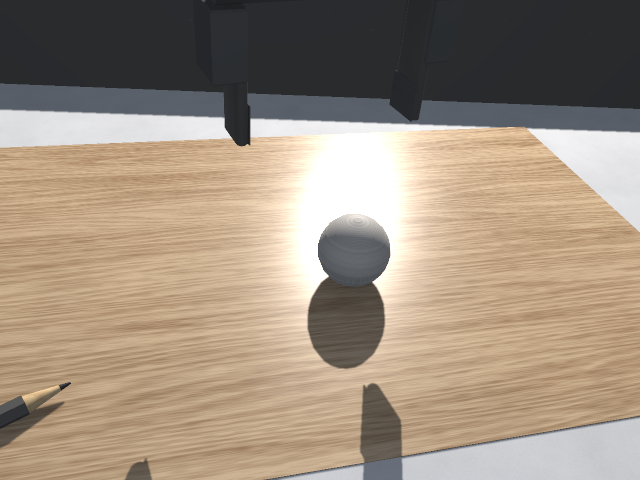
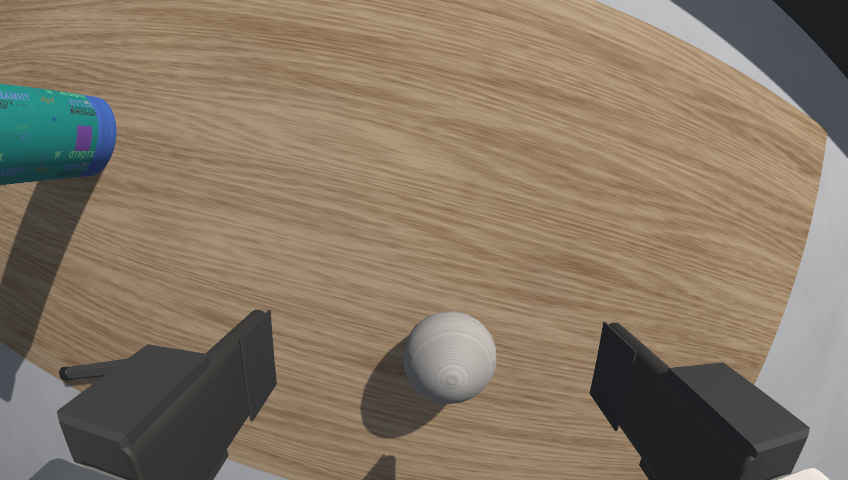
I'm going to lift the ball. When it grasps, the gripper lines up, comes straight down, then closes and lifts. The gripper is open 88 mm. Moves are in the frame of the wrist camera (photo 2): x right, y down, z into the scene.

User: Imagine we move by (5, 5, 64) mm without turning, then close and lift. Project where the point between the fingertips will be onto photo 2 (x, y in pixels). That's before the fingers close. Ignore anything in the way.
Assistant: (444, 328)

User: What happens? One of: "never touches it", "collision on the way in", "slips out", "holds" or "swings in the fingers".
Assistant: holds
